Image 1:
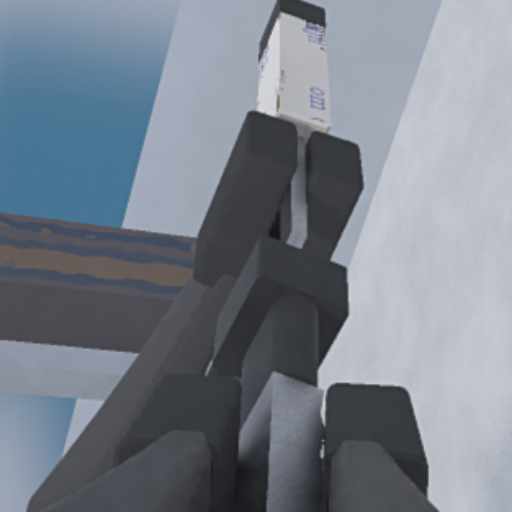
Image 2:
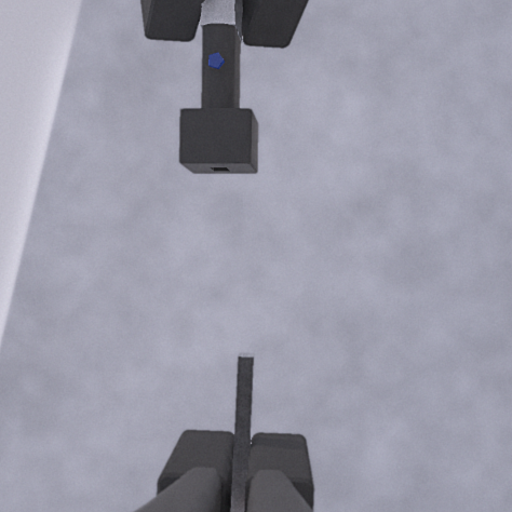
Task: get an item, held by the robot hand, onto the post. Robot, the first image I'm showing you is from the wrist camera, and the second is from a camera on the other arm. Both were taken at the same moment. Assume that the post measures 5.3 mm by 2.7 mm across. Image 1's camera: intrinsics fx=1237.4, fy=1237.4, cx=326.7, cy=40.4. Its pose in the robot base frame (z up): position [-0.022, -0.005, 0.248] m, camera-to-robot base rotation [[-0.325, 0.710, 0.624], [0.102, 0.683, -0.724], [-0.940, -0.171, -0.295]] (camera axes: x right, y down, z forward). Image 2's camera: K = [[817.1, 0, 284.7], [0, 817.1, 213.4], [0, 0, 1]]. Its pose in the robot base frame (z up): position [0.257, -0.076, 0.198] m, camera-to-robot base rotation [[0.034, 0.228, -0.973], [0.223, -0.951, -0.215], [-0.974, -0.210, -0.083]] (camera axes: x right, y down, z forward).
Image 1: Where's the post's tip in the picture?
(293, 246)
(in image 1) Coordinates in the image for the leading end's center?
(282, 294)
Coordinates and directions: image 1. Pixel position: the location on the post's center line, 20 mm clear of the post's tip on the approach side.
(294, 324)
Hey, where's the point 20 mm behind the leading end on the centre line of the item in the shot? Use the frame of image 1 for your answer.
(277, 391)
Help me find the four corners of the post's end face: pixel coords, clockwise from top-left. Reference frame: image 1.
(291, 231), (307, 235), (295, 261), (280, 256)
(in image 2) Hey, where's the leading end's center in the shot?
(220, 169)
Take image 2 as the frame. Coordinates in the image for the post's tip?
(246, 354)
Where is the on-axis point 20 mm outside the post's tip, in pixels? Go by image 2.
(251, 234)
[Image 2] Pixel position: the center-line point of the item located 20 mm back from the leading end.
(221, 62)
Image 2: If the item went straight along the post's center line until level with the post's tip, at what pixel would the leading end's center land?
(212, 344)
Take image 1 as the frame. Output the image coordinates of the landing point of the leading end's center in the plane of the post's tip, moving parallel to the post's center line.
(282, 169)
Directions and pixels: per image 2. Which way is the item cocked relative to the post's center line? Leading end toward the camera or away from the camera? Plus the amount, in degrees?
2° toward
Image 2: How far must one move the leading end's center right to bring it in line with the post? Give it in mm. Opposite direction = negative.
+6.0
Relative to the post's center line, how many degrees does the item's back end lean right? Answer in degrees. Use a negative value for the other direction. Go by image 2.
-2
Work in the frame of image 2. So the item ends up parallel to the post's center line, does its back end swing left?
No
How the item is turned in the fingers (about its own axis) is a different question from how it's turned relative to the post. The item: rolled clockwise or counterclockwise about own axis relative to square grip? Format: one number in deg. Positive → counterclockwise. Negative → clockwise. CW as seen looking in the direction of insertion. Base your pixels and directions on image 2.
-22
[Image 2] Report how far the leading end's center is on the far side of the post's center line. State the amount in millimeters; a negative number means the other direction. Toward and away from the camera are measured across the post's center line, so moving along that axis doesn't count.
+13.3
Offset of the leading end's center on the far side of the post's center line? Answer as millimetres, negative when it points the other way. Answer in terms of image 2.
+13.3
